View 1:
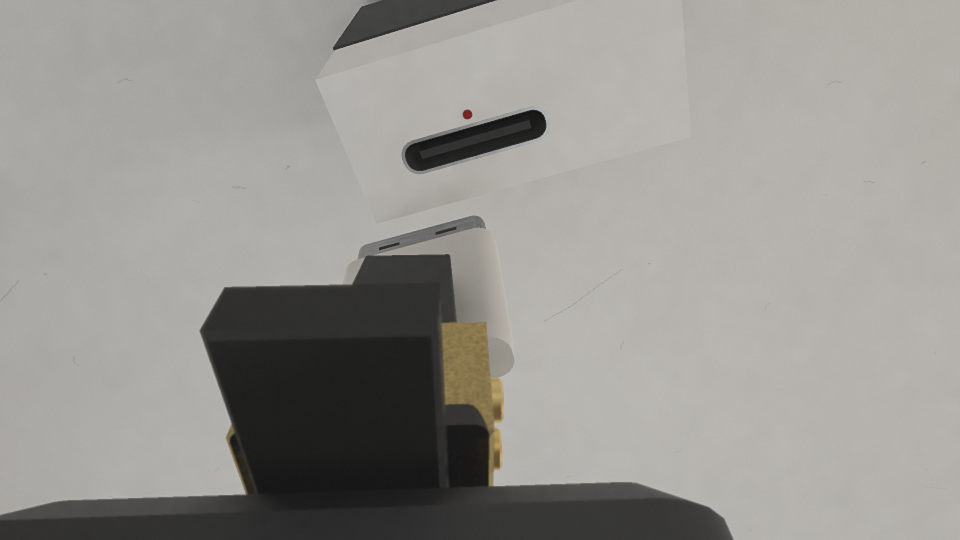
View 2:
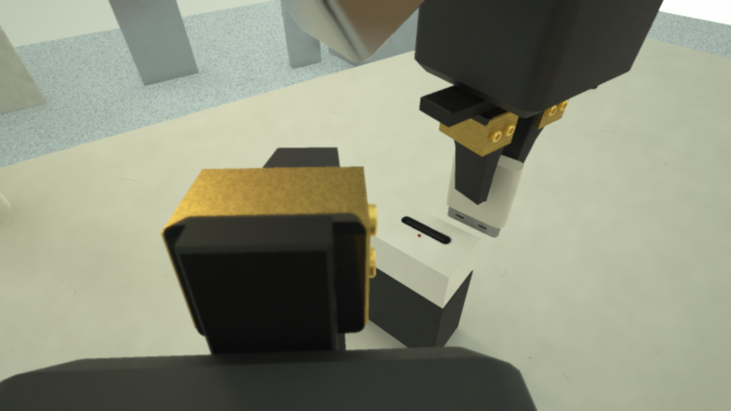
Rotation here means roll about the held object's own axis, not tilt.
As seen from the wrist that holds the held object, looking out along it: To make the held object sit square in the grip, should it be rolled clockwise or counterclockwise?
clockwise
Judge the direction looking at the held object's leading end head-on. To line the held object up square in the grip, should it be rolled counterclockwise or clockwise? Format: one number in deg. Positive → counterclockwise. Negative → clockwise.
15
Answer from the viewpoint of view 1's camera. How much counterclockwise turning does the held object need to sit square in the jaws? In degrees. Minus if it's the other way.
-15
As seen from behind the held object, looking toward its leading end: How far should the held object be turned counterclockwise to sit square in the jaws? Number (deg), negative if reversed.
-15
